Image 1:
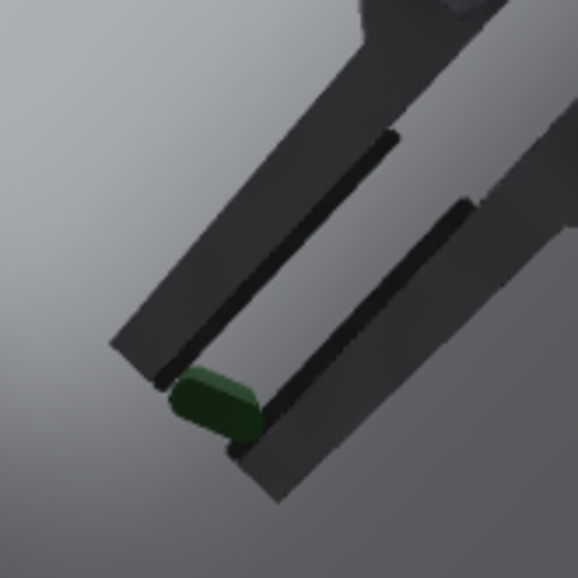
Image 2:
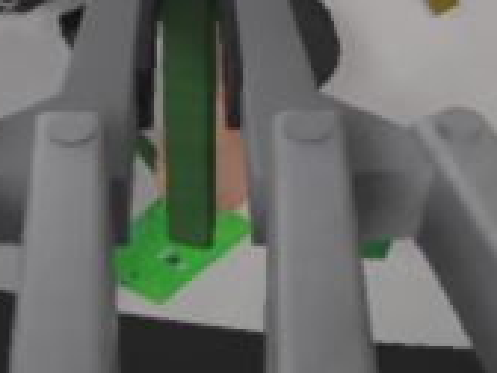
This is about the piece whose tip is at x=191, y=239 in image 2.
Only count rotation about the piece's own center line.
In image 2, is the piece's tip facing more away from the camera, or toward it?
away

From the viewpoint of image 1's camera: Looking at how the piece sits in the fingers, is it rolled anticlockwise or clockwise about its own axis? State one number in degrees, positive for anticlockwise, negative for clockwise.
+20

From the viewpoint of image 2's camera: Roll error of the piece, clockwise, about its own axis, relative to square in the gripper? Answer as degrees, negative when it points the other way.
+20

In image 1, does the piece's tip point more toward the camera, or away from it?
toward
